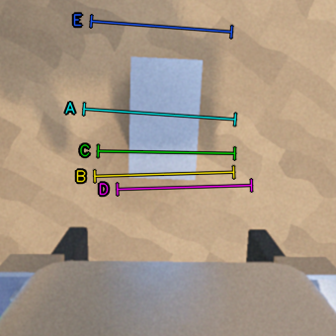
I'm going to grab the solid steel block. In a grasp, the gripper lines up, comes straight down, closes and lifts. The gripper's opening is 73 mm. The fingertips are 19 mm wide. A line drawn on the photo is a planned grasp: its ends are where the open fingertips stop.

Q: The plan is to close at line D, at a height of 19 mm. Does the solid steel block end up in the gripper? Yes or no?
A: No
